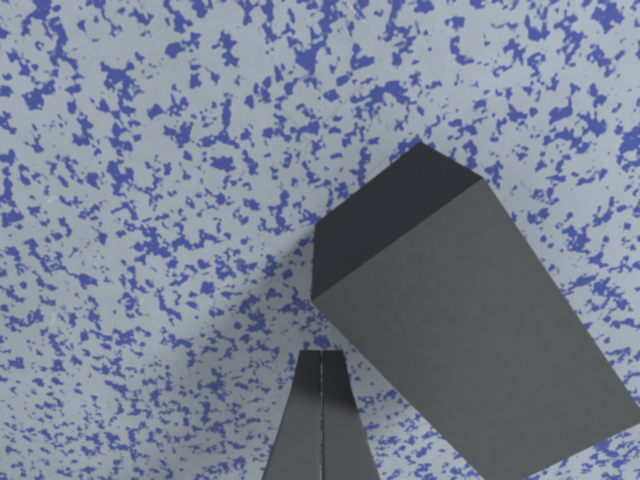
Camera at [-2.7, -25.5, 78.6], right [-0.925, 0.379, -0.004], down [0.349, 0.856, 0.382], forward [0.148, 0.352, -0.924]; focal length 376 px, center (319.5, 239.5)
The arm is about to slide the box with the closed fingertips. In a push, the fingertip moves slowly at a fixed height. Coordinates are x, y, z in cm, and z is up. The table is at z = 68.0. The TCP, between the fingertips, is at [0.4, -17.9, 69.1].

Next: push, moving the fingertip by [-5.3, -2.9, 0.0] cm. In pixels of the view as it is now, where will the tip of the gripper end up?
[464, 223]

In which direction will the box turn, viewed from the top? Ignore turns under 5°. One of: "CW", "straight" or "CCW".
CW
